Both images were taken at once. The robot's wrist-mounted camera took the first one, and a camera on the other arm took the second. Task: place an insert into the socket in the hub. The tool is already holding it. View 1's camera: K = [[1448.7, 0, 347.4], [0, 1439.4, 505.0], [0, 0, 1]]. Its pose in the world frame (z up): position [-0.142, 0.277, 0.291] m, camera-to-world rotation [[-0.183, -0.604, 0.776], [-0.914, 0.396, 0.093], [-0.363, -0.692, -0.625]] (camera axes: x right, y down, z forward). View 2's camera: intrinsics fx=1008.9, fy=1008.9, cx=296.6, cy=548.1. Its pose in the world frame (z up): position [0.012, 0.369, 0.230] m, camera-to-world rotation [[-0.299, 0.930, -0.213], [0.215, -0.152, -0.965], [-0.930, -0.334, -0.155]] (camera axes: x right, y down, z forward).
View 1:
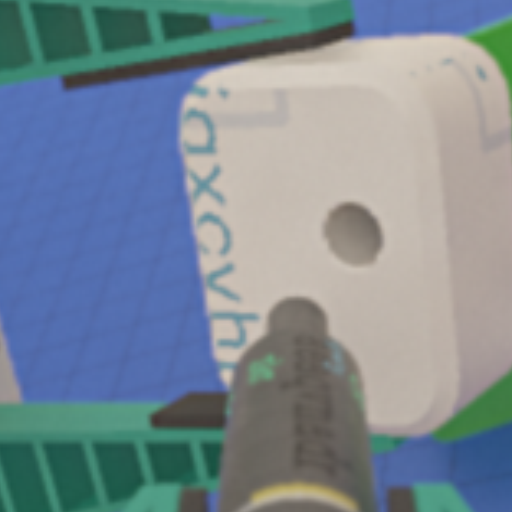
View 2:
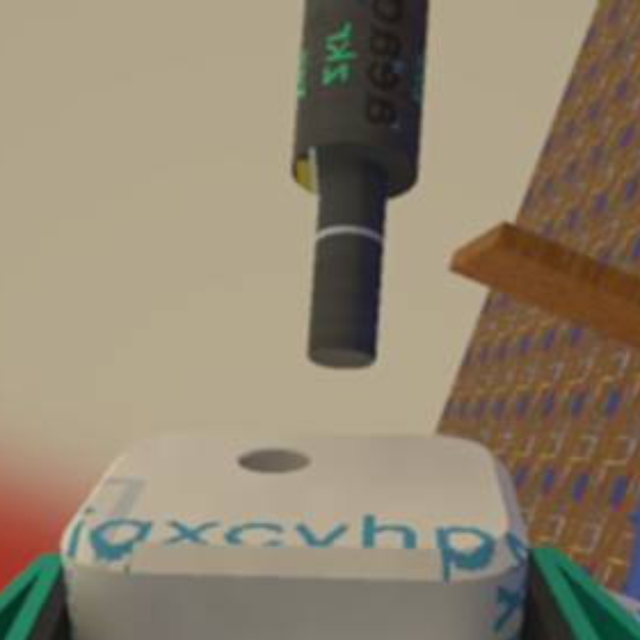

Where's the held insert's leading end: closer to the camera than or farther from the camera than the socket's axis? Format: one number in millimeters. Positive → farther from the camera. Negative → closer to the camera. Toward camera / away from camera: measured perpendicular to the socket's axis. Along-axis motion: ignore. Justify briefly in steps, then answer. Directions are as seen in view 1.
View 1: leading end at (296, 325), socket at (352, 236)
View 2: leading end at (341, 359), socket at (275, 459)
Let g be the gap along the axis, d the offset away from view 1's camera, and s the offset downward in view 1
s ≈ 5.0 mm
In view 1 it looks 8.6 mm out along the axis: 0.56 g + 0.83 d - 0.03 s = 8.6
In view 2 it looks 8.6 mm out along the axis: 0.94 g - 0.33 d + 0.11 s = 8.6
Solving: g = 9.9 mm, d = 3.9 mm
Final answer: 3.9
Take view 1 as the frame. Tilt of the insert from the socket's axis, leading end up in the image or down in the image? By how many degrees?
up, 16°
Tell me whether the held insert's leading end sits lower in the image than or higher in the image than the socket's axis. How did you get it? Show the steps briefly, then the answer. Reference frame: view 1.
Leading end at (296, 325), socket at (352, 236)
Gap along the axis ≈ 9.8 mm
Pushed straight in, it lands at (348, 295)
Its miss has a component of 50.5 px down in the image
Scale that way ≈ 10.08 px/mm
Offset = 50.5 / 10.08 = 5.0 mm
Final answer: lower
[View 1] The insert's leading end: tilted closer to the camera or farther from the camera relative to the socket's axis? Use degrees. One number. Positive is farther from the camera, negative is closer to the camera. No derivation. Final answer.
28
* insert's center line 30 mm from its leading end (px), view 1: (297, 452)
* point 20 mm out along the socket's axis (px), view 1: (238, 294)
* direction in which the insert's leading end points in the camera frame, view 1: [-0.03, -0.44, 0.90]
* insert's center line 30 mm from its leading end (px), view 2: (364, 39)
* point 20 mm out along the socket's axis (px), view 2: (269, 237)
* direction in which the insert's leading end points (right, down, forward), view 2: [-0.07, 0.99, -0.11]
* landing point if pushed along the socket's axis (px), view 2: (340, 465)
